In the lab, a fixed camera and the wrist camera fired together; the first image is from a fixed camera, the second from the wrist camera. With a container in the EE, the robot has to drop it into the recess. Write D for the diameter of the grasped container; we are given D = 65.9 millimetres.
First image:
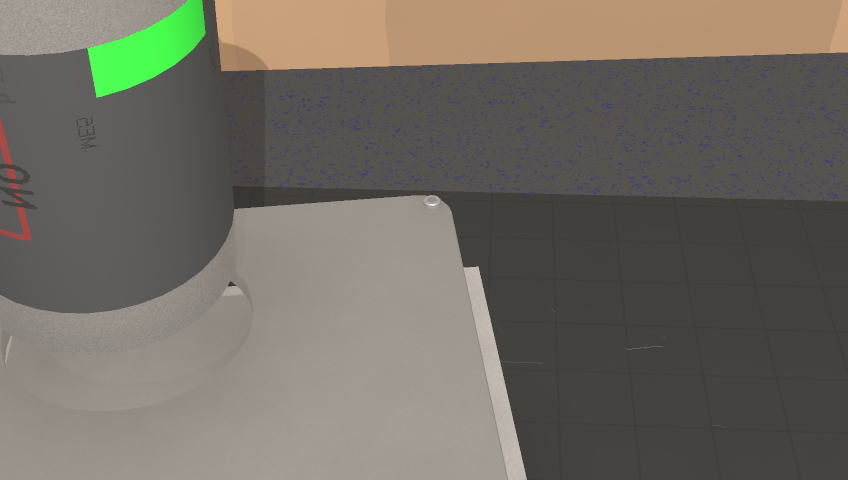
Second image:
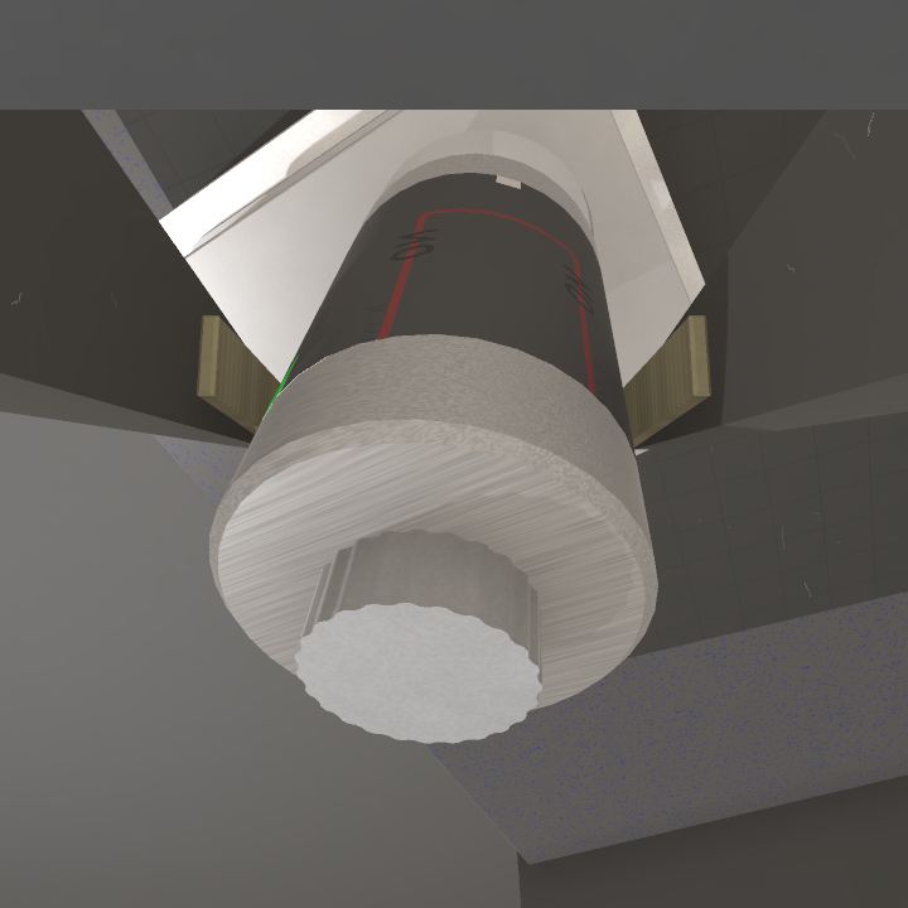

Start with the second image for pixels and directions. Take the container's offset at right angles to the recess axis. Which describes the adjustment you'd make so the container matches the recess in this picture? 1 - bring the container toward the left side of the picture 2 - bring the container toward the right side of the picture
2

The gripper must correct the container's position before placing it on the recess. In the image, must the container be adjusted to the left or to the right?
To the right

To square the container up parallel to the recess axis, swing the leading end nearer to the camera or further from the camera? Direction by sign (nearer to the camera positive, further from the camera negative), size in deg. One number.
-5.2

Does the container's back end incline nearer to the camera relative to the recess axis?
No

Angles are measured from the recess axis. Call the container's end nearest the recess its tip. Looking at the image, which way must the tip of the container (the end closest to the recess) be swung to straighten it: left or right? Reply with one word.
left
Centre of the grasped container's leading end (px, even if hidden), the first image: (109, 261)
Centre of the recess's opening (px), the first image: (128, 321)
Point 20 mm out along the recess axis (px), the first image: (116, 263)
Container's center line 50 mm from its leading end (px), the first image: (78, 108)
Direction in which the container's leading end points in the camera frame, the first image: [-0.04, 0.71, 0.70]
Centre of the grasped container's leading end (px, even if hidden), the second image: (475, 278)
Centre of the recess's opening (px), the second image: (481, 252)
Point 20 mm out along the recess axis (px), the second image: (483, 274)
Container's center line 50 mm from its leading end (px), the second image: (460, 379)
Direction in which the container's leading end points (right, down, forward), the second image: [0.09, -0.63, 0.77]
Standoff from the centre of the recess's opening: 22.6 mm
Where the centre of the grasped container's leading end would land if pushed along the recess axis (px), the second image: (473, 253)
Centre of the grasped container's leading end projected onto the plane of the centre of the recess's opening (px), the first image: (124, 327)

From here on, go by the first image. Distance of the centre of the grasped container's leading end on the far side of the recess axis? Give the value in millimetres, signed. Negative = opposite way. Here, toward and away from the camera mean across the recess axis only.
-1.9

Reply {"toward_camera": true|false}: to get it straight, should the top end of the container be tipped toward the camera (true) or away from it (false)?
{"toward_camera": false}

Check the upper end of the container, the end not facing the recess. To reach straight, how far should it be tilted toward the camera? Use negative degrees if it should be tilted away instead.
-7.6°
